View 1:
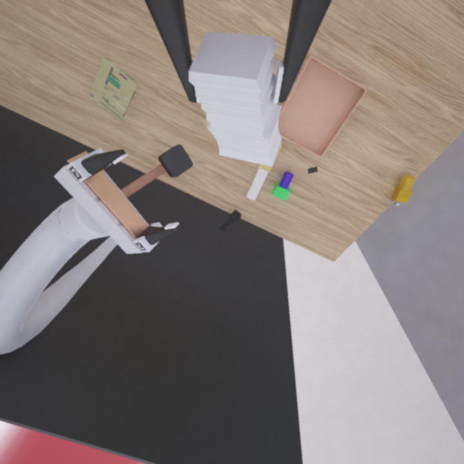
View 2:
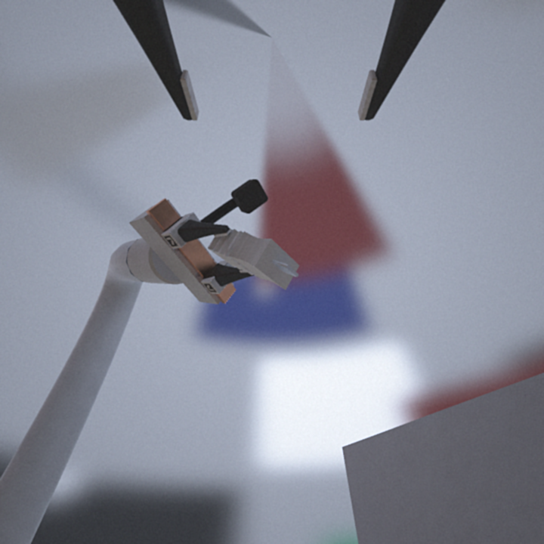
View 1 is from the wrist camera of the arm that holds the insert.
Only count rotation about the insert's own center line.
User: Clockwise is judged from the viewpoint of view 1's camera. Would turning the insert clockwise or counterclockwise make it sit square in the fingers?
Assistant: counterclockwise
